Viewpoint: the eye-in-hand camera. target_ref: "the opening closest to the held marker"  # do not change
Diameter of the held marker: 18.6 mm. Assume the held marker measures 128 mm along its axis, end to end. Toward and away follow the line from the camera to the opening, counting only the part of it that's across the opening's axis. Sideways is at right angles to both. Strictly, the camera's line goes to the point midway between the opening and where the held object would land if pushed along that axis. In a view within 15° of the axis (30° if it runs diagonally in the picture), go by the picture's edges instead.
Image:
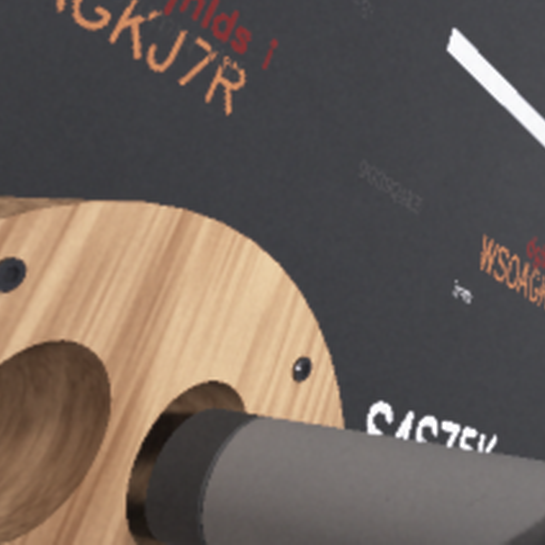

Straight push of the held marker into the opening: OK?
Yes. It's lined up and straight, so push it straight in.

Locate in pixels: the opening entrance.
(191, 463)

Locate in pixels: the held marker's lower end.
(192, 473)

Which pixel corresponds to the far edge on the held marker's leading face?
(226, 479)

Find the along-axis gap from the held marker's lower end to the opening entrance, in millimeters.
2.4 mm

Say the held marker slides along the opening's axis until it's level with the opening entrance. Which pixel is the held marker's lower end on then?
(181, 470)

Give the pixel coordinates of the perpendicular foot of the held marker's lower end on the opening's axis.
(202, 465)
